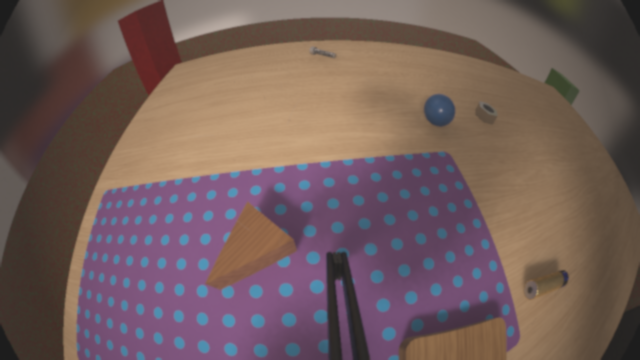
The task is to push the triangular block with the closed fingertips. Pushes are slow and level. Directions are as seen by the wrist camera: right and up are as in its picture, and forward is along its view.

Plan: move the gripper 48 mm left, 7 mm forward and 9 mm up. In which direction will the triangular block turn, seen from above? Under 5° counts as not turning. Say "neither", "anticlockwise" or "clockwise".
anticlockwise
